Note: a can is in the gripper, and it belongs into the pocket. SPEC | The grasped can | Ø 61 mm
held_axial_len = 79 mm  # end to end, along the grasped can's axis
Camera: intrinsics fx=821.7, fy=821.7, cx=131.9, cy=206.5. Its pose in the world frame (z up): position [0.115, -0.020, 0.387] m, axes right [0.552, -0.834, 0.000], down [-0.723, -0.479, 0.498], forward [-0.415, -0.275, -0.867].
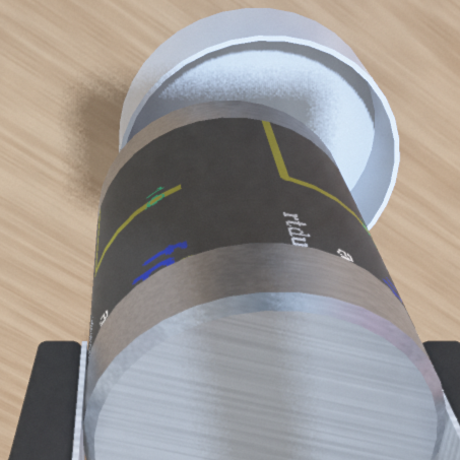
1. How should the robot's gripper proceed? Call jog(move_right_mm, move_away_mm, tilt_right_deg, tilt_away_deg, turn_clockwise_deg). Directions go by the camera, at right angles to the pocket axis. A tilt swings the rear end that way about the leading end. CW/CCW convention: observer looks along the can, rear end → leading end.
jog(11.5, -2.7, 0, 0, 0)
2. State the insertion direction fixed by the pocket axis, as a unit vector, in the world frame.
[0.00, 0.00, -1.00]
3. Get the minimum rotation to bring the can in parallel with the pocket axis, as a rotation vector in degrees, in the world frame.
[0, 0, 0]
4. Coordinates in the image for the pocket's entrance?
[258, 171]
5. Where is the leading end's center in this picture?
[220, 210]
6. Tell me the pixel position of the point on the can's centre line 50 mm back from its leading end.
[243, 336]
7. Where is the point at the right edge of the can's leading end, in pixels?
[333, 184]
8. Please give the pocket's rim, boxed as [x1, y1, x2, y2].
[124, 41, 394, 281]
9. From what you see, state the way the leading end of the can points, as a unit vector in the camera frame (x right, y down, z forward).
[0.00, -0.50, 0.87]
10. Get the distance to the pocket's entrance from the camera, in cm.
21.5 cm
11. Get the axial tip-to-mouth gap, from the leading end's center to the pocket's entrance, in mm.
10.3 mm
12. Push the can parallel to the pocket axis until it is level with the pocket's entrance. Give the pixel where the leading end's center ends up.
[216, 190]
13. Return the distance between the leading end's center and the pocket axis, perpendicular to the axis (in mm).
11.8 mm
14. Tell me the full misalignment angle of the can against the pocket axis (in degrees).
0 deg
